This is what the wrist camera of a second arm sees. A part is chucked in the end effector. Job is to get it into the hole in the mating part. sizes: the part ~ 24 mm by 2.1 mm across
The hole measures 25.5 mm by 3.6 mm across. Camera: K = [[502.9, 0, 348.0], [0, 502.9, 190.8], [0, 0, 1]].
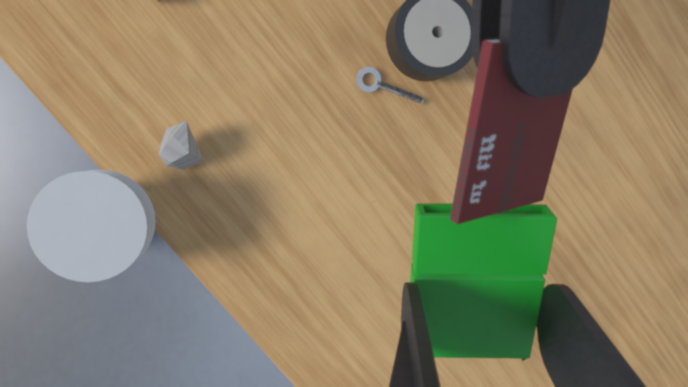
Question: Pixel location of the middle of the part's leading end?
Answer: (498, 210)
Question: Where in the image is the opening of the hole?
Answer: (484, 209)
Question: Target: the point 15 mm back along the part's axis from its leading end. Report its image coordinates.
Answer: (515, 136)
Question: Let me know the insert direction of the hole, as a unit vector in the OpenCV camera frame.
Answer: [-0.01, 0.91, 0.41]
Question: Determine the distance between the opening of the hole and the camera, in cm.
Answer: 11.0 cm
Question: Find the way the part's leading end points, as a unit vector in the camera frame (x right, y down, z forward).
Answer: [-0.08, 0.90, 0.42]
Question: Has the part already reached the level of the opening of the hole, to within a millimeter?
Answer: no
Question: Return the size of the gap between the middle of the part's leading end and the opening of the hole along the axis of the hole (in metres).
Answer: 0.004
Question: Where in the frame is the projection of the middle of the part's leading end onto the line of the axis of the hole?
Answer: (486, 194)
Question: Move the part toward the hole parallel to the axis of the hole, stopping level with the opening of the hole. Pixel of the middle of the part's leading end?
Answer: (496, 226)
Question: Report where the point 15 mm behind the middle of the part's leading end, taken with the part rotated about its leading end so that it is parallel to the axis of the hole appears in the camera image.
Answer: (509, 136)
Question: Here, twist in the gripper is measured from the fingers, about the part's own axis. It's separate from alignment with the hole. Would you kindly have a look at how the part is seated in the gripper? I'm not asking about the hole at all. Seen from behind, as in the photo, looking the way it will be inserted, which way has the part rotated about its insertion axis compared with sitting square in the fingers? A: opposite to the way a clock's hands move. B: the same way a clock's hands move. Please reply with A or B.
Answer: A
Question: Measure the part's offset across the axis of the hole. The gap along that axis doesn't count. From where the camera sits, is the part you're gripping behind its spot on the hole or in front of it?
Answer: In front
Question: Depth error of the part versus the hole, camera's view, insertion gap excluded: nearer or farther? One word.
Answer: nearer
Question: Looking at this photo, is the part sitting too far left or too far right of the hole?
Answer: It's sitting too far right.
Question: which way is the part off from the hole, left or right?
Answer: right
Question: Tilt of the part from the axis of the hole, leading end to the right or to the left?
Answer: left
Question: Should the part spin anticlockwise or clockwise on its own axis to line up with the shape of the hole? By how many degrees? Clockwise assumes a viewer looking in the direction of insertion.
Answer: 33 degrees clockwise
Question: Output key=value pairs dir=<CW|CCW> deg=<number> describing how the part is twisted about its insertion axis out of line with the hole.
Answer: dir=CCW deg=33
